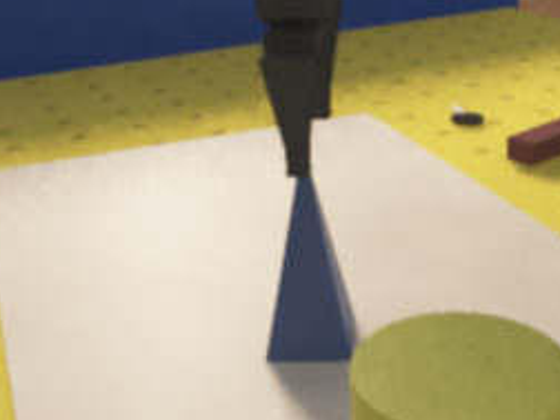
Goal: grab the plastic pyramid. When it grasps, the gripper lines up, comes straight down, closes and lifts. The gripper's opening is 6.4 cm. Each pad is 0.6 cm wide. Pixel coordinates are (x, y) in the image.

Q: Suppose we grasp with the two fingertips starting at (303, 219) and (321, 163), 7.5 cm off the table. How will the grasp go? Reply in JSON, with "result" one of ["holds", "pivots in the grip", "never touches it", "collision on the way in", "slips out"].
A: {"result": "holds"}
